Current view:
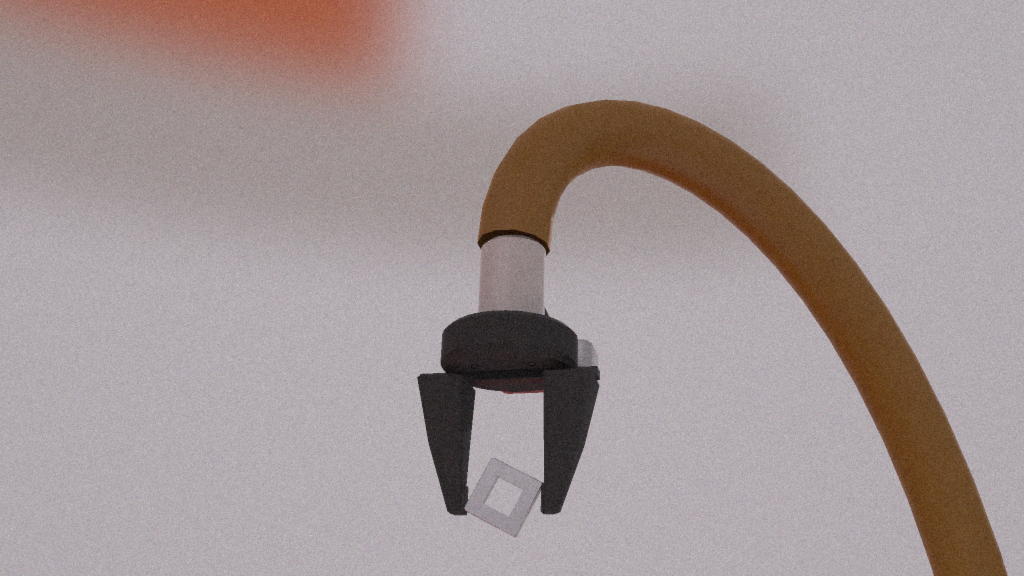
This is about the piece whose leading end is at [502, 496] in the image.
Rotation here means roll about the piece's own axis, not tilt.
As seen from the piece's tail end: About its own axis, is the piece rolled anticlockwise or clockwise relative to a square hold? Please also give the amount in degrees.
Anticlockwise, 27 deg
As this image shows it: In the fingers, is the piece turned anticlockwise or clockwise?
Clockwise
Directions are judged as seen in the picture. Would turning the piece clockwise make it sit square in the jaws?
No
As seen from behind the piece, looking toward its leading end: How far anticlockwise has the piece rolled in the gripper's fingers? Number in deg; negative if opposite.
27
